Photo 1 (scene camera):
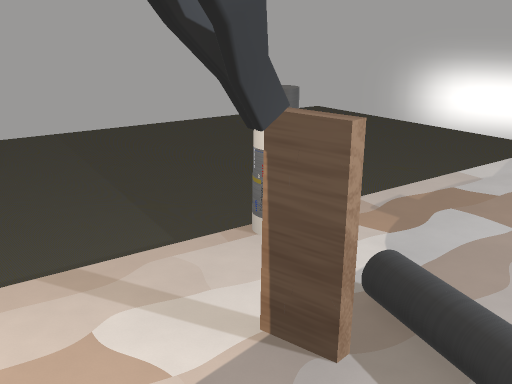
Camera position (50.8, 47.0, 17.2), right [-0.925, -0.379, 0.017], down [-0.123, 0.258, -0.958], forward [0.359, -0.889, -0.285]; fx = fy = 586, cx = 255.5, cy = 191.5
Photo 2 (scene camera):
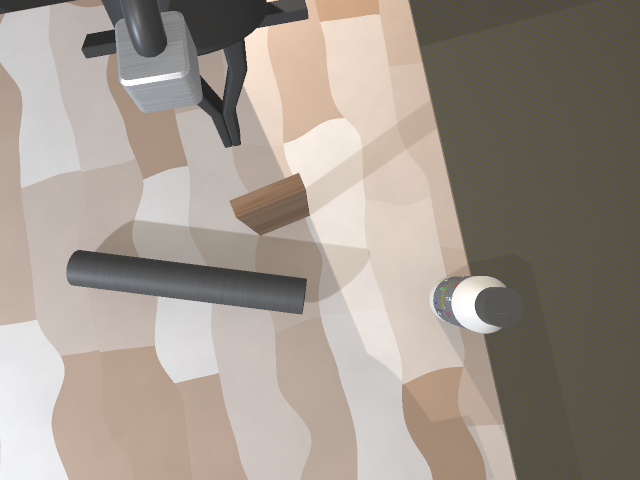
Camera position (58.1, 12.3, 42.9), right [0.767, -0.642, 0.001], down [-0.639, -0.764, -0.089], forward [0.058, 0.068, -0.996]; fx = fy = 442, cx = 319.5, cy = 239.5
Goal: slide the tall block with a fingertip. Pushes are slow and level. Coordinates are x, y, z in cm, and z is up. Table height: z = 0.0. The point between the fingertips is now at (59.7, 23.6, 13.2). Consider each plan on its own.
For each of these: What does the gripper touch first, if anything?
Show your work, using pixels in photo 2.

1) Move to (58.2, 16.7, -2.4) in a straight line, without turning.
Path of the gripper's tip: (232, 138) to (292, 246)
Height above the table: 13.2 cm to -2.4 cm
After 7.5 cm, a finger hits the tall block at (271, 202).
Answer: The tall block

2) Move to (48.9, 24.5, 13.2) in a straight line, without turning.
Path of the gripper's tip: (232, 138) to (100, 228)
Height above the table: 13.2 cm to 13.2 cm
Nothing is in the way.
Answer: Nothing

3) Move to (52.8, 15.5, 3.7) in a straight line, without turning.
Path of the gripper's tip: (232, 138) to (250, 291)
Height above the table: 13.2 cm to 3.7 cm
After 4.5 cm, a finger hits the tall block at (245, 201).
Answer: The tall block

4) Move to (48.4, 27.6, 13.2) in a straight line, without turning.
Path of the gripper's tip: (232, 138) to (66, 198)
Height above the table: 13.2 cm to 13.2 cm
Nothing is in the way.
Answer: Nothing

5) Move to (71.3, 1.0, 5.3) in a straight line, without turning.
Path of the gripper's tip: (232, 138) to (523, 281)
Height above the table: 13.2 cm to 5.3 cm
After 4.5 cm, a finger hits the tall block at (298, 174).
Answer: The tall block
